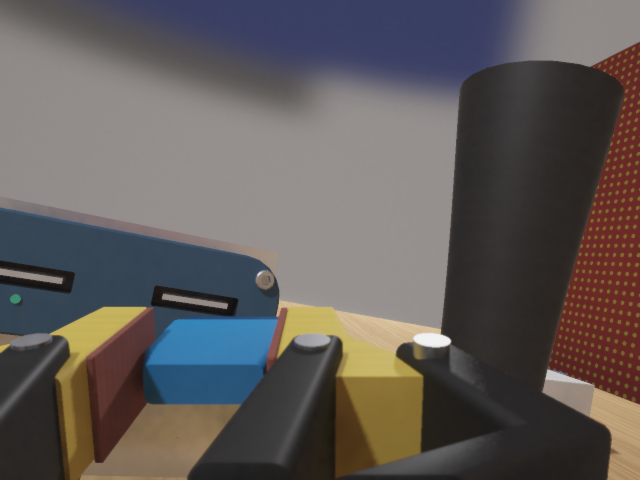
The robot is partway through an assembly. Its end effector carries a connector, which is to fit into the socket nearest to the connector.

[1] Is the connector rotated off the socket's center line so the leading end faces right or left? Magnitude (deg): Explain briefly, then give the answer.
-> Leading end at [235, 325]
20 mm back along its center line: [214, 364]
If it were straight, that would be at [255, 346]
The difference has a component of 39.5 px left
At about 5.7 px/mm, that's 39.5 / 5.7 = 6.9 mm
Its back end leans asin(6.9 / 20) = 20° that way, so its leading end points right
=> 20 deg right
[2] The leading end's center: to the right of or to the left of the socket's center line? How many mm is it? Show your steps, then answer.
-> Leading end at [235, 325], socket at [196, 302]
Gap along the axis ≈ 21.7 mm
Pushed straight in, it lands at [221, 310]
Its miss has a component of 25.1 px right
Scale that way ≈ 3.95 px/mm
Offset = 25.1 / 3.95 = 6.4 mm
=> 6.4 mm right
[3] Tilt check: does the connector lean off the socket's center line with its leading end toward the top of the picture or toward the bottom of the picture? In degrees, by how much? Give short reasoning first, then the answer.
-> Leading end at [235, 325]
20 mm back along its center line: [214, 364]
If it were straight, that would be at [255, 346]
The difference has a component of 15.8 px toward the bottom of the picture
At about 5.64 px/mm, that's 15.8 / 5.64 = 2.8 mm
Its back end leans asin(2.8 / 20) = 8° that way, so its leading end points toward the top of the picture
=> 8 deg up
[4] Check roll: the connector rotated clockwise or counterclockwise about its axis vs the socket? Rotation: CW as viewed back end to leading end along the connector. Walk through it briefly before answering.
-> Across its leading end, its midline runs from [188, 325] to [283, 325]
Matched to the socket, that would run from [189, 315] to [281, 336]
So it's rolled about 13° counterclockwise
=> Counterclockwise
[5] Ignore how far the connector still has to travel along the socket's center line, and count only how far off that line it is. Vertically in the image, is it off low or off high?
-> Low
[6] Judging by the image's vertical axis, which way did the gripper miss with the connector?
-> Down
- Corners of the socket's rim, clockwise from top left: [154, 285], [238, 298], [234, 317], [150, 305]
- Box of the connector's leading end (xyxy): [187, 316, 283, 335]
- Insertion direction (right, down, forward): [-0.35, -0.02, 0.94]
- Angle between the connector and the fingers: 0 deg
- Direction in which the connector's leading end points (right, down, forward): [0.00, -0.16, 0.99]
